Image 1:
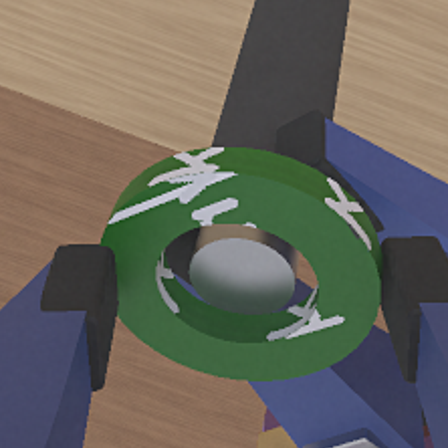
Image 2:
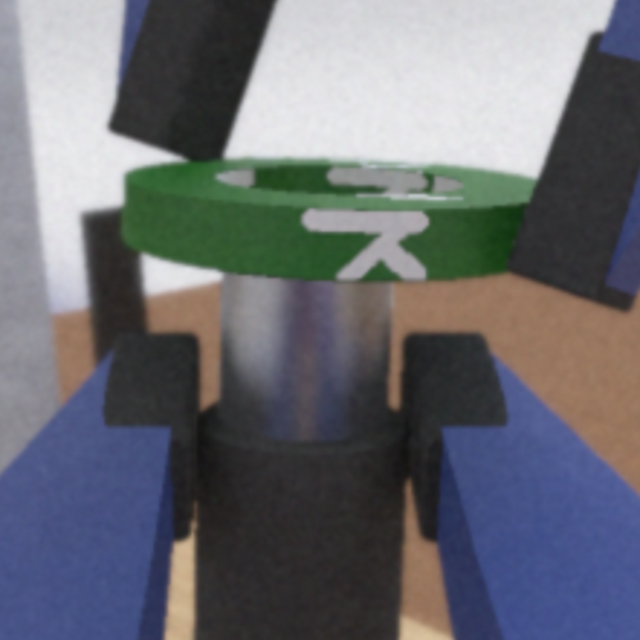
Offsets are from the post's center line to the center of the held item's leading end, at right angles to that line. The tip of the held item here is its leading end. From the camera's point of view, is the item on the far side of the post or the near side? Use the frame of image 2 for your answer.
The far side

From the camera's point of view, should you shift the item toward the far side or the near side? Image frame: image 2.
The near side

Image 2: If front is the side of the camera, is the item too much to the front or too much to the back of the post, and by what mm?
Too much to the back, 4 mm.

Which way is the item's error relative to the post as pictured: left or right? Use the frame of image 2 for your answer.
Right
